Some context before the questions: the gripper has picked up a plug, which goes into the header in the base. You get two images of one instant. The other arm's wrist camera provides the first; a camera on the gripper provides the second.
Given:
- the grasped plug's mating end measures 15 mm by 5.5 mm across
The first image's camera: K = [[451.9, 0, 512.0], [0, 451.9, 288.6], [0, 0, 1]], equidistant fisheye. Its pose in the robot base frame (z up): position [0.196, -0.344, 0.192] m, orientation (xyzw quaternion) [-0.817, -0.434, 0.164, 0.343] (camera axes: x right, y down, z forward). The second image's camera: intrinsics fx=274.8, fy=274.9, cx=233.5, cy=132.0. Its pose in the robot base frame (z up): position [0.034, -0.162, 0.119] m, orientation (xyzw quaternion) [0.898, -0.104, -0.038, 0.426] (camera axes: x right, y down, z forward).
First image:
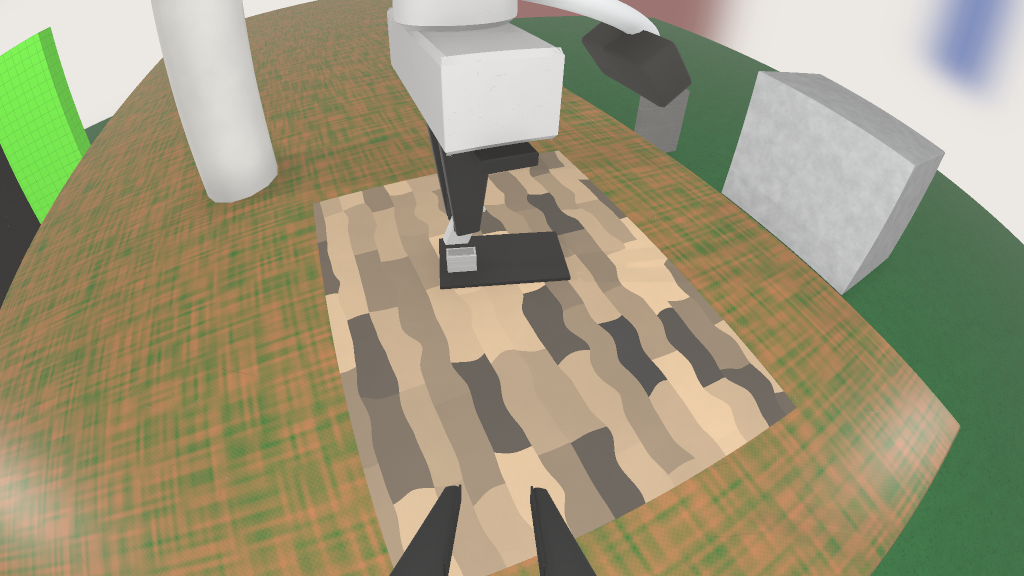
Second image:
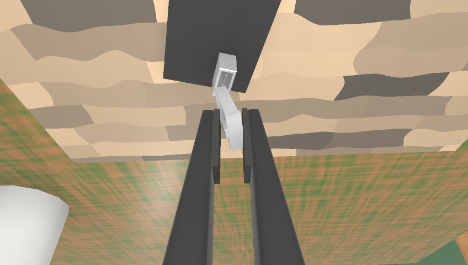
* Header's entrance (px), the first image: [461, 251]
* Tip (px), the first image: [455, 240]
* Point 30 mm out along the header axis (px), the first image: [458, 211]
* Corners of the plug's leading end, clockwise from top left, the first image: [442, 238], [464, 236], [468, 243], [445, 245]
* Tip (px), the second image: [222, 101]
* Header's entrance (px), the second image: [223, 84]
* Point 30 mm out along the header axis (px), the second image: [223, 131]
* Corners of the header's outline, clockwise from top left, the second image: [221, 71], [233, 73], [226, 96], [214, 94]
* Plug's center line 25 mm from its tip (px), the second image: [233, 127]
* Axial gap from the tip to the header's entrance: 8.6 mm
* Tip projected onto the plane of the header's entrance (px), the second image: [222, 89]
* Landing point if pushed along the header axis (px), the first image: [456, 252]
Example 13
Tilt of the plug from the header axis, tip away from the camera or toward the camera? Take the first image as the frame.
Away
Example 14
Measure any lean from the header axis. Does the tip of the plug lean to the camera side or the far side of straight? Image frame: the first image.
It leans to the far side, by 7°.
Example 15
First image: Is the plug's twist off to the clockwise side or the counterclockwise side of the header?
counterclockwise
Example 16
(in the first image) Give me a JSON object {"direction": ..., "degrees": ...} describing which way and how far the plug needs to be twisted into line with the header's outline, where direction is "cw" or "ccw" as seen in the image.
{"direction": "cw", "degrees": 20}
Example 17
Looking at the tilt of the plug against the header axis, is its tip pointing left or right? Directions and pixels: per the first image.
Left
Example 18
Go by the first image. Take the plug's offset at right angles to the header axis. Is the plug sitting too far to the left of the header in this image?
Yes
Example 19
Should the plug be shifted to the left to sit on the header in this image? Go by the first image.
No
